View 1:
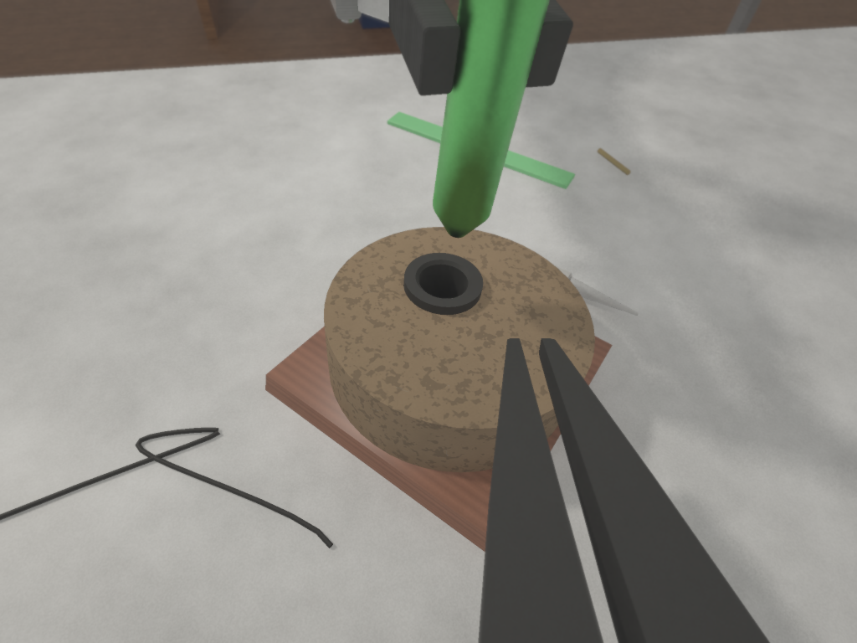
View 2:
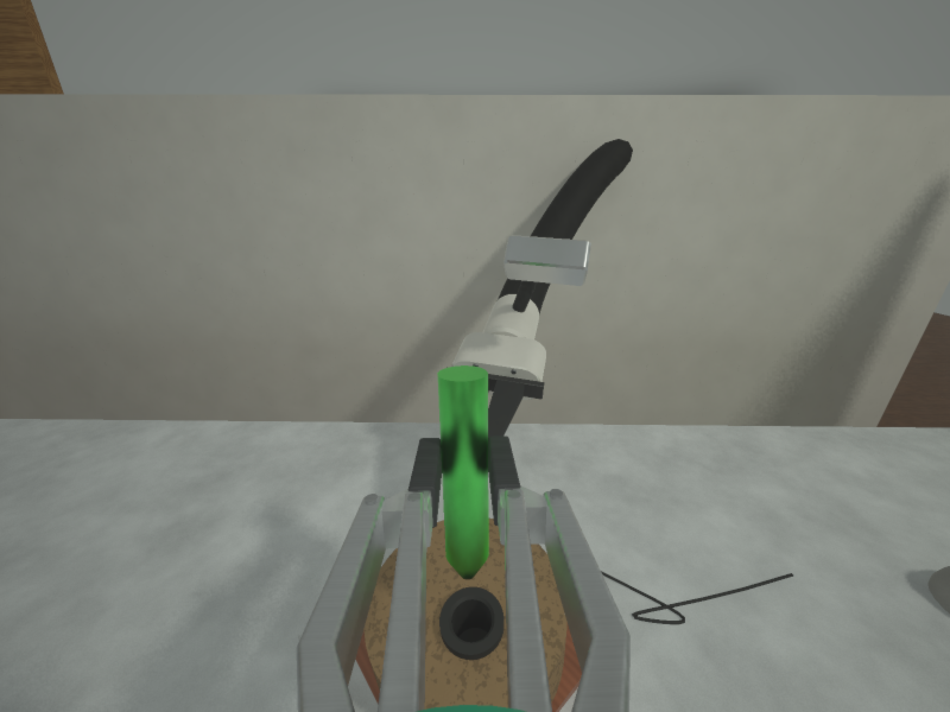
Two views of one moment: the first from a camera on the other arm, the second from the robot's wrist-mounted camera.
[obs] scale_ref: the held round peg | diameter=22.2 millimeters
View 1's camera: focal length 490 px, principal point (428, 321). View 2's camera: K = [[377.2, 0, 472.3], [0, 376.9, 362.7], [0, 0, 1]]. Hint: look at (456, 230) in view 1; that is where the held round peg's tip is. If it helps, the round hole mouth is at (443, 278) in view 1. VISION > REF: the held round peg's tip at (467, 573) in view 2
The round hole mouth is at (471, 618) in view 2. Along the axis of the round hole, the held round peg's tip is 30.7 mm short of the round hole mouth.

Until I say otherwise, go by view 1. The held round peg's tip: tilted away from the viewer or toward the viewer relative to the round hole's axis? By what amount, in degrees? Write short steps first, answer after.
Tip at (456, 230)
50 mm back along its center line: (479, 118)
If it were straight, that would be at (477, 104)
The difference has a component of 11.5 px toward the viewer
At about 1.4 px/mm, that's 11.5 / 1.4 = 8.2 mm
Its back end leans asin(8.2 / 50) = 9° that way, so its tip points away from the viewer
=> Away, 9 degrees
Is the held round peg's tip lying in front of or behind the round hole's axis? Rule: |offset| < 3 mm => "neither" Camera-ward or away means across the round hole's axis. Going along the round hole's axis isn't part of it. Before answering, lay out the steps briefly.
View 1: tip at (456, 230), round hole at (443, 278)
View 2: tip at (467, 573), round hole at (471, 618)
Let g be the gap along the axis, d the offset away from view 1's camera, and s the offset to the right in view 1
s ≈ 2.2 mm
In view 1 it looks 19.6 mm out along the axis: 0.74 g + 0.67 d = 19.6
In view 2 it looks 19.7 mm out along the axis: 0.5 g - 0.76 d + 0.41 s = 19.7
Solving: g = 30.6 mm, d = -4.6 mm
=> In front
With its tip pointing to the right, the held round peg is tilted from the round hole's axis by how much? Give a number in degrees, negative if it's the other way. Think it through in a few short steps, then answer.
Tip at (456, 230)
50 mm back along its center line: (479, 118)
If it were straight, that would be at (477, 104)
The difference has a component of 4.0 px to the right
At about 3.17 px/mm, that's 4.0 / 3.17 = 1.3 mm
Its back end leans asin(1.3 / 50) = 1° that way, so its tip points to the left
=> -1
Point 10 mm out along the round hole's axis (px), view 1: (446, 261)
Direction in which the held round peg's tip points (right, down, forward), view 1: [-0.09, 0.54, 0.84]
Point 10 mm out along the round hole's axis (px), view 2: (470, 607)
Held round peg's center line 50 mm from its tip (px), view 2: (465, 492)
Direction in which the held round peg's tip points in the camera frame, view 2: [0.02, 0.96, 0.29]
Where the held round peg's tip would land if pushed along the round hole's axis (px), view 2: (471, 608)
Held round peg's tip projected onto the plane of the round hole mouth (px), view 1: (447, 286)
